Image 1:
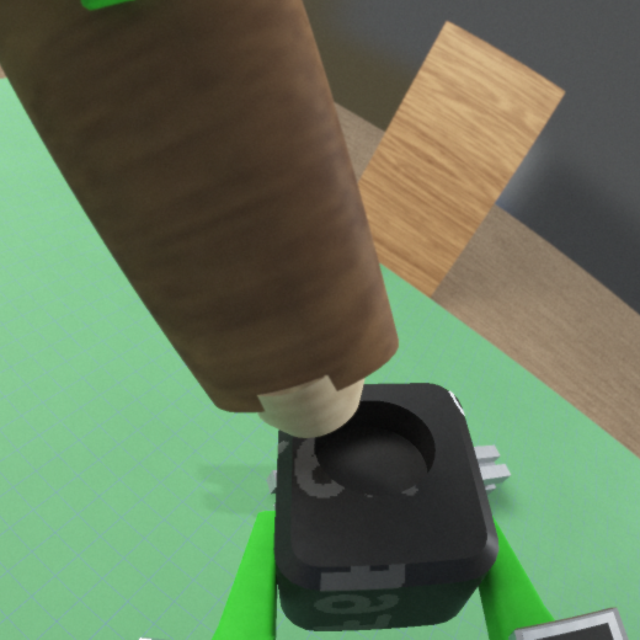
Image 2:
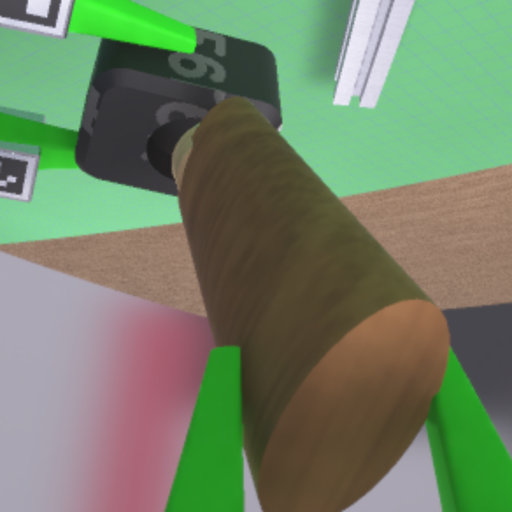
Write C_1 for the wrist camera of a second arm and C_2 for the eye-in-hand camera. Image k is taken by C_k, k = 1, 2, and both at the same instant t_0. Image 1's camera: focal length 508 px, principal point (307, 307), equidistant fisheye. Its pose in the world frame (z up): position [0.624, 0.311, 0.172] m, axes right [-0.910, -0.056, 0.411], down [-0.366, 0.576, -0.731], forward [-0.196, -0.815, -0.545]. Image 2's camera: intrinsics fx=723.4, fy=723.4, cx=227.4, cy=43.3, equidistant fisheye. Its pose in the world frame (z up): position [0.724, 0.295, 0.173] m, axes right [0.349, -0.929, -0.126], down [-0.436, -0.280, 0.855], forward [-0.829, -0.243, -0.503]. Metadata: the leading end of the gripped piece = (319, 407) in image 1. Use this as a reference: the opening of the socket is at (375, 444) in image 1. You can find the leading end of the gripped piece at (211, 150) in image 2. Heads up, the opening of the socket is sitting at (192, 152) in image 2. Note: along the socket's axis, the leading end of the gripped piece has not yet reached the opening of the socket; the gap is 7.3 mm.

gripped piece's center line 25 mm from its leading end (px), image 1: (248, 259)
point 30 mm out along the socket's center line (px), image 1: (398, 281)
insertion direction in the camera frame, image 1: [0.00, 0.81, 0.59]
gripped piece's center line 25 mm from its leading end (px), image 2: (245, 219)
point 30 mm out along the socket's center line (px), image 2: (188, 273)
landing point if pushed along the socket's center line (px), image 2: (211, 123)
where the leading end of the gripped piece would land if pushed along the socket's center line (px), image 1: (318, 438)
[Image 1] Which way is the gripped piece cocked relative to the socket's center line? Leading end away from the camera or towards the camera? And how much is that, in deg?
4° towards
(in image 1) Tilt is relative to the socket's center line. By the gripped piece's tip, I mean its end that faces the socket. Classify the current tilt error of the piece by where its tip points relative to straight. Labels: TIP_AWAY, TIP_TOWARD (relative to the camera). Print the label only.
TIP_TOWARD
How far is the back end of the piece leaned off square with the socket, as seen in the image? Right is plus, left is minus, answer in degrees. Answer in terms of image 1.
-22°
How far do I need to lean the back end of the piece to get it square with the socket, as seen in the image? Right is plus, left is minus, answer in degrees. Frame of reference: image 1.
22°
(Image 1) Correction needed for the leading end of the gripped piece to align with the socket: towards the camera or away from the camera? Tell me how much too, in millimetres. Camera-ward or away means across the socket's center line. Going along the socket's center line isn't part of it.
0 mm
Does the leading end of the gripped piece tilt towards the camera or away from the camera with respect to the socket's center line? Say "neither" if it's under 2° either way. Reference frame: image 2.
away
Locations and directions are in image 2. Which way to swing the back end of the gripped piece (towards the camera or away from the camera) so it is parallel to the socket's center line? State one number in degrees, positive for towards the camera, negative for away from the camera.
-19
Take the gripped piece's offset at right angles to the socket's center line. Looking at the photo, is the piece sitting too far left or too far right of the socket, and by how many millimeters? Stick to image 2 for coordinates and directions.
Too far right, 4 mm
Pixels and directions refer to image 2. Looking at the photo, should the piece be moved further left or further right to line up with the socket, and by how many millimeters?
Further left, 4 mm
